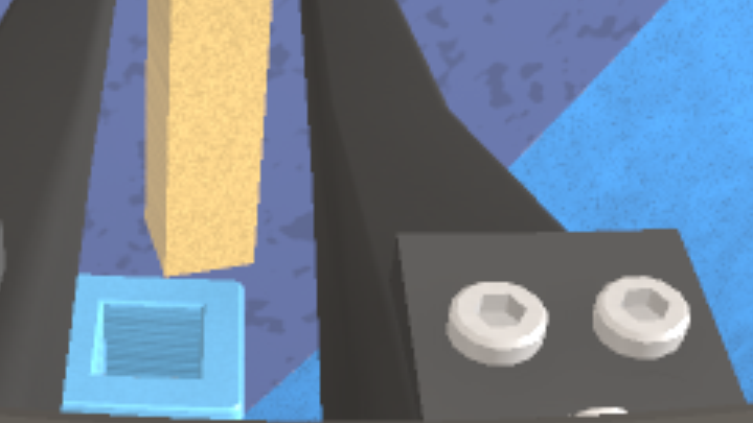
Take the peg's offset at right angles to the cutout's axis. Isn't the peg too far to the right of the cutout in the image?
Yes

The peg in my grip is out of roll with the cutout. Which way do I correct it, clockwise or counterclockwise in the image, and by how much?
Clockwise, by 16°.

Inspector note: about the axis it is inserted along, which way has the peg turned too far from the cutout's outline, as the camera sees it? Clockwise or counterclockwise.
counterclockwise

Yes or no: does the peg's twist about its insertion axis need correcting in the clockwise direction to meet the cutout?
Yes

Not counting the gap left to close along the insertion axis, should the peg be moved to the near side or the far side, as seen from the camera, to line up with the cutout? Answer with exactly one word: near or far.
near

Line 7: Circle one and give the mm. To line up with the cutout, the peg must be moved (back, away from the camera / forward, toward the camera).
Forward, toward the camera, 6.7 mm
